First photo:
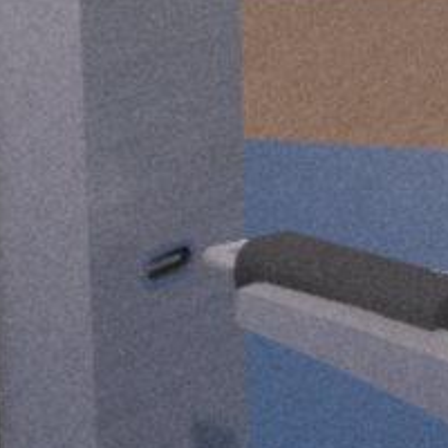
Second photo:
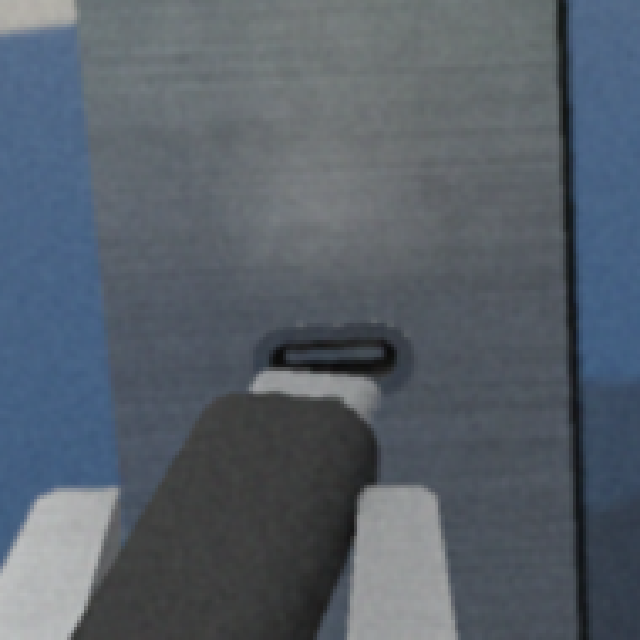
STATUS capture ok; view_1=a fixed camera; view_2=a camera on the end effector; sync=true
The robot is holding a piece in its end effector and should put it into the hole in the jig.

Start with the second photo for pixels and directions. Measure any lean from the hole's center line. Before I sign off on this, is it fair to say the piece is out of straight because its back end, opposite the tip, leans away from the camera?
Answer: Yes

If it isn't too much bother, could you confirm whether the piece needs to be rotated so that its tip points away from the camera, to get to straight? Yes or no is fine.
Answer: Yes

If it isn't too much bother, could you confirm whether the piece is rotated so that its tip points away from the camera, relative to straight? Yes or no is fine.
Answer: No

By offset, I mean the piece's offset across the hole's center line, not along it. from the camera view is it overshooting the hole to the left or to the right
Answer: to the left

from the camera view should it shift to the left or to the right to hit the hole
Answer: to the right

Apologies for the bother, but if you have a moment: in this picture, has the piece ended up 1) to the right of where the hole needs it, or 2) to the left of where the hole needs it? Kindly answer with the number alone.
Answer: 2

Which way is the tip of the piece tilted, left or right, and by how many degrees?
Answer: Right, 10.2 degrees

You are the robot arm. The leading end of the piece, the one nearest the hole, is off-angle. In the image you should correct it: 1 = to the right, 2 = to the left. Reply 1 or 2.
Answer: 2

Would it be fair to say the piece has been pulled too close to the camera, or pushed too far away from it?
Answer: pulled

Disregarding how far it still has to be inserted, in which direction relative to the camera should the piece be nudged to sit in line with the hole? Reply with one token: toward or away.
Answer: away

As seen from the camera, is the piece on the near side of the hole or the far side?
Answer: near
